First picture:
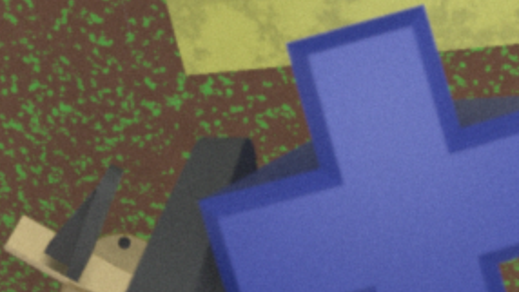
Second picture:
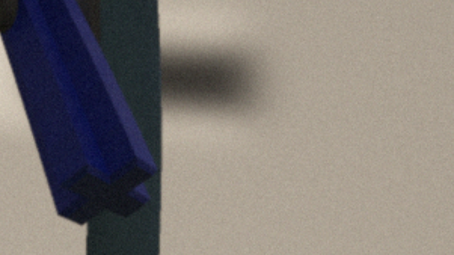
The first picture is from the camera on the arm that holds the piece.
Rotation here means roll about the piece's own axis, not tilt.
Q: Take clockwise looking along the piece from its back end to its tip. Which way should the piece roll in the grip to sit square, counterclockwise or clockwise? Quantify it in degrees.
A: Clockwise, 16.0°

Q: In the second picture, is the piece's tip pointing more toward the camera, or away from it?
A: Toward
